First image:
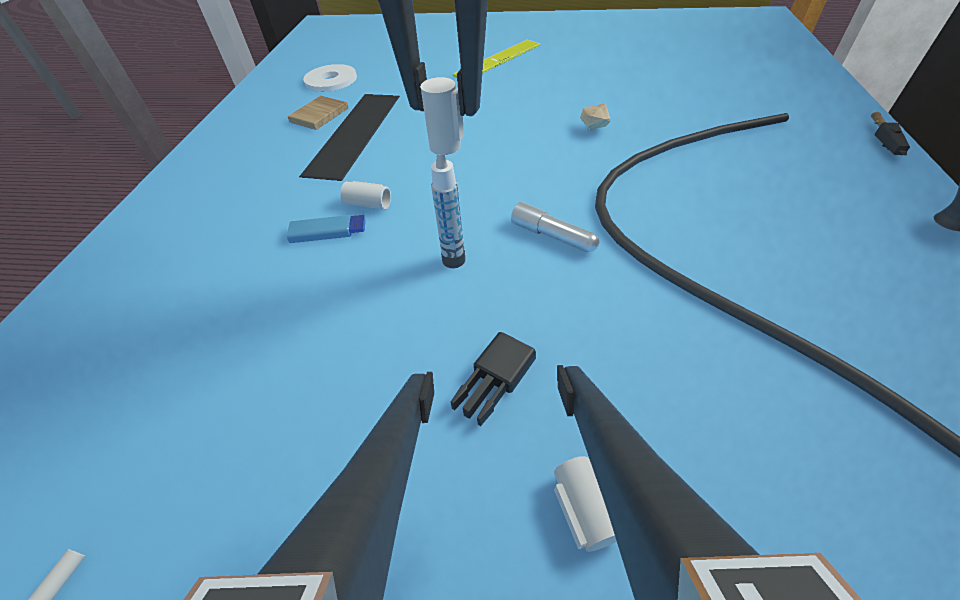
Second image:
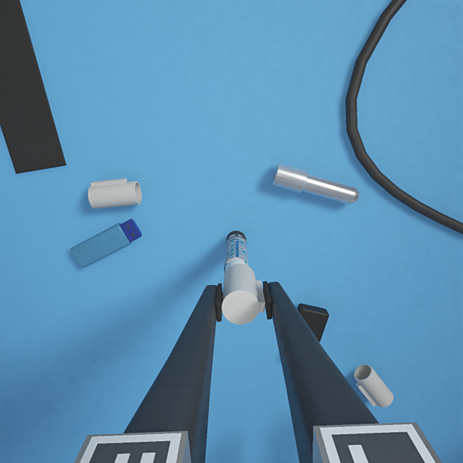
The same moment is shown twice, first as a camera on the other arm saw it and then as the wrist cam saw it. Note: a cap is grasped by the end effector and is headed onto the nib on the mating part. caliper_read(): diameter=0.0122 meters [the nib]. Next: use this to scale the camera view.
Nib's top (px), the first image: [440, 153]
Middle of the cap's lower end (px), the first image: [445, 146]
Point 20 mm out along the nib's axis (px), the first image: [435, 113]
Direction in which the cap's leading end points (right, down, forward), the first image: [0.05, 0.66, 0.75]
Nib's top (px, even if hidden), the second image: [236, 282]
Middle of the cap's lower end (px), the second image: [239, 278]
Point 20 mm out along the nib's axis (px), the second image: [236, 301]
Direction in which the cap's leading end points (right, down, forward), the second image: [0.01, -0.27, 0.96]
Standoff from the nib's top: 0.0019 m
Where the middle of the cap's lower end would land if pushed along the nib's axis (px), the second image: [239, 276]
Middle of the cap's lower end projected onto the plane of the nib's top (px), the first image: [445, 150]
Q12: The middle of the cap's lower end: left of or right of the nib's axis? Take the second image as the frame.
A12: Right
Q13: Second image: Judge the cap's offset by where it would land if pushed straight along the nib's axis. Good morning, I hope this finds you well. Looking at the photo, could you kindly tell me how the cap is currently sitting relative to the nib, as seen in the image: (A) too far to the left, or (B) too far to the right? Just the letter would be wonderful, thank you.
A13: B
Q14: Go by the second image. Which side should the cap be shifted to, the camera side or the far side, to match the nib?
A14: The far side, 3.2 mm.
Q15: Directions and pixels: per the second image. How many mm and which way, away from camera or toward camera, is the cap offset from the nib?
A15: 3.2 mm toward the camera.
